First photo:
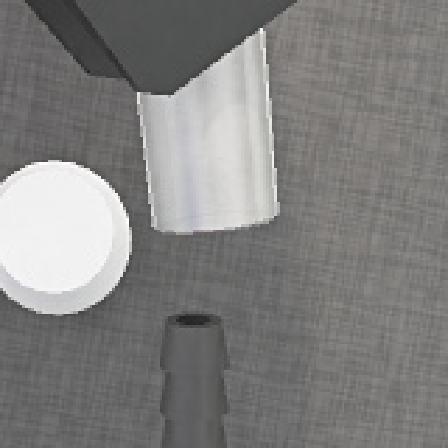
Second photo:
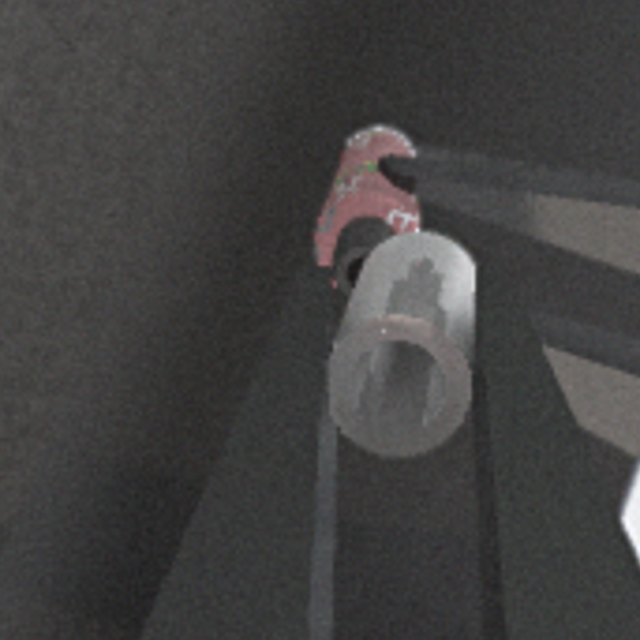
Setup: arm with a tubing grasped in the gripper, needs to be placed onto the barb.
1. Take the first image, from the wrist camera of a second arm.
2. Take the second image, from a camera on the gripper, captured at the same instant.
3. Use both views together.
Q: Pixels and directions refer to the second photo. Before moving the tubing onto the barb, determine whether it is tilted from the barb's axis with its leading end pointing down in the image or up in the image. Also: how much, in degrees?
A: Up, 5.4 degrees

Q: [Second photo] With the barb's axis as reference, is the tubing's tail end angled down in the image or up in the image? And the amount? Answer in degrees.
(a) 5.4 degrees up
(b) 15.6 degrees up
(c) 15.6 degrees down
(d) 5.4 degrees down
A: d

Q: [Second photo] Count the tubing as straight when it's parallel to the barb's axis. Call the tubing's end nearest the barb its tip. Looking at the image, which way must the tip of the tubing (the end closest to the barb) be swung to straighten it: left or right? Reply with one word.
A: left

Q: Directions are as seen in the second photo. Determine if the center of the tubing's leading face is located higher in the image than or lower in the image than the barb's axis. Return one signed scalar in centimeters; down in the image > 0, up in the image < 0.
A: -0.02
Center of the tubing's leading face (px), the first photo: (216, 221)
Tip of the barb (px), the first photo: (194, 319)
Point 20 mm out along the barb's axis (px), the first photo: (194, 104)
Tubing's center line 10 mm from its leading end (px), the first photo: (204, 105)
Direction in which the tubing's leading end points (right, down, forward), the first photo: [0.11, 0.90, 0.41]
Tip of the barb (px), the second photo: (363, 273)
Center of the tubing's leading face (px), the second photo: (419, 290)
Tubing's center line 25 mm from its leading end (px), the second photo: (400, 375)
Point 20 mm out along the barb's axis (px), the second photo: (358, 311)
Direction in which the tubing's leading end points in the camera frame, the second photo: [0.08, -0.21, 0.98]
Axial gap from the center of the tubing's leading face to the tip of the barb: 1.06 cm
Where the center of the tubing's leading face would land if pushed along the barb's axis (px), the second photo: (418, 272)
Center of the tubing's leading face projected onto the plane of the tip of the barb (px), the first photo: (215, 335)

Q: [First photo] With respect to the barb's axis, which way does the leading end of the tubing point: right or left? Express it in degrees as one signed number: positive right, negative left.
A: +6.4
